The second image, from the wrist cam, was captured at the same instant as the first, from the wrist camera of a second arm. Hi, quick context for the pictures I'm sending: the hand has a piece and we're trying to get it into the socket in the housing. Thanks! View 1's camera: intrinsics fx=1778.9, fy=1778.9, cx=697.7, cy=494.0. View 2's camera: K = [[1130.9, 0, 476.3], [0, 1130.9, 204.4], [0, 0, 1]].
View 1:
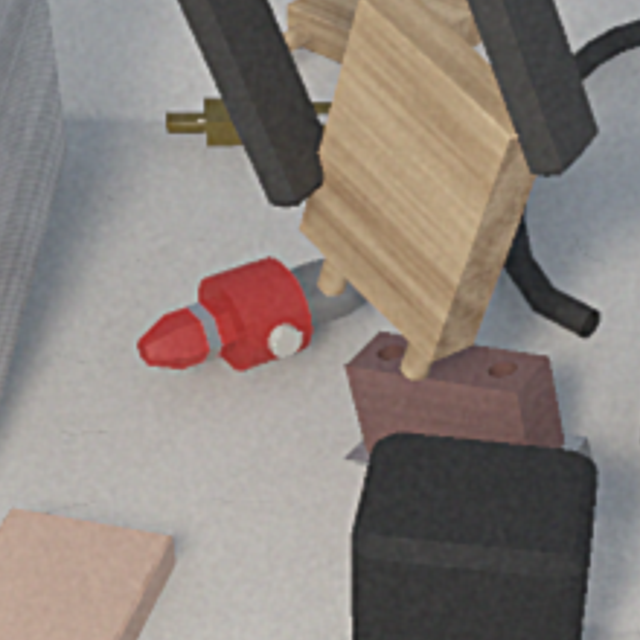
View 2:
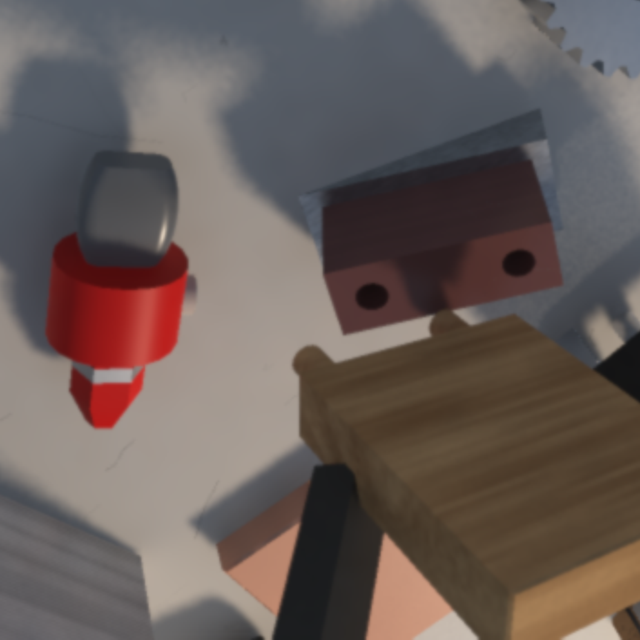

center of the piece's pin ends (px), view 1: [371, 330]
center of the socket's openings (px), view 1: [446, 360]
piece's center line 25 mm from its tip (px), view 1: [407, 216]
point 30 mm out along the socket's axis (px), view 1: [410, 198]
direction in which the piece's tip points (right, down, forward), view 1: [-0.35, 0.65, 0.68]
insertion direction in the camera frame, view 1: [0.10, 0.80, 0.59]
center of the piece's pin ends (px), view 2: [375, 339]
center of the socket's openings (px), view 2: [445, 280]
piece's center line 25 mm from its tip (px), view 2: [475, 428]
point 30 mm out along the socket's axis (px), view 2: [469, 426]
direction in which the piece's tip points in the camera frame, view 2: [-0.56, -0.35, 0.75]
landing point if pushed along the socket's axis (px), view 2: [373, 313]
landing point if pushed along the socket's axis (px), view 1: [379, 361]
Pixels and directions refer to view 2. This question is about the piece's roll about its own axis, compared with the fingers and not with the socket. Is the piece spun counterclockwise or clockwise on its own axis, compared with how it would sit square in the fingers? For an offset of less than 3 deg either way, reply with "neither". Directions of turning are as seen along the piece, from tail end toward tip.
clockwise
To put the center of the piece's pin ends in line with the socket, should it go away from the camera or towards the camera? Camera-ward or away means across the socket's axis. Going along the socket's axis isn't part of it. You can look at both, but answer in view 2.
towards
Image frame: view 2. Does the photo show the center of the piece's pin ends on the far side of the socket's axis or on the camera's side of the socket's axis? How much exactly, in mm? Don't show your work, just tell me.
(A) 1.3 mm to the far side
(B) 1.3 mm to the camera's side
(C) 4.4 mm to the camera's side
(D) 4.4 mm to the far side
D
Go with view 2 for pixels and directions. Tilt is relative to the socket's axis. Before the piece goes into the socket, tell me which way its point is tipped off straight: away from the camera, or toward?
Away
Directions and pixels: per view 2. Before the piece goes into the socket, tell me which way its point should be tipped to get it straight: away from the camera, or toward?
Toward
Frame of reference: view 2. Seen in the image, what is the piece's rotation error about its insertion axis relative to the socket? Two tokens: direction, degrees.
clockwise 18
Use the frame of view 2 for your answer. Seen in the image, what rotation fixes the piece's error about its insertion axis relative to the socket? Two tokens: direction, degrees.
anticlockwise 18
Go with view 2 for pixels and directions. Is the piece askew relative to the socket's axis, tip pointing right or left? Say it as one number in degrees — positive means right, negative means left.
-28
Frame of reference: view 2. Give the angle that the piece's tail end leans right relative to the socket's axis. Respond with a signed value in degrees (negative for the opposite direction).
+28
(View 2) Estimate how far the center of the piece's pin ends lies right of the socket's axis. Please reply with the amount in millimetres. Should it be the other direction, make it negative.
-10.8
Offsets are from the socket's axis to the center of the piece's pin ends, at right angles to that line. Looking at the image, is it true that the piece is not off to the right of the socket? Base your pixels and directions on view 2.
Yes
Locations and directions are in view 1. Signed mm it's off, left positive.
10.7 mm
